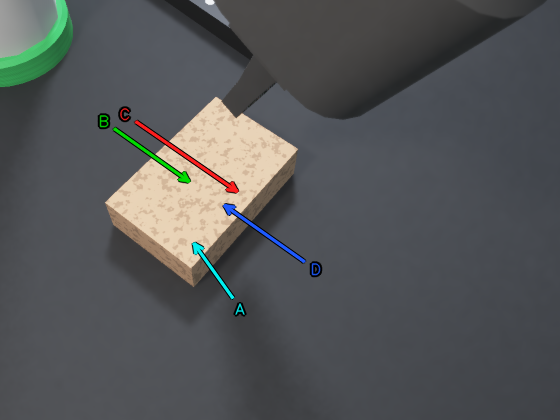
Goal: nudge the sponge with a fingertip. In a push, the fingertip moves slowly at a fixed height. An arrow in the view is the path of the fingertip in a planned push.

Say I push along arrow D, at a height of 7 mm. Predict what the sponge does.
It slides along with almost no turn.
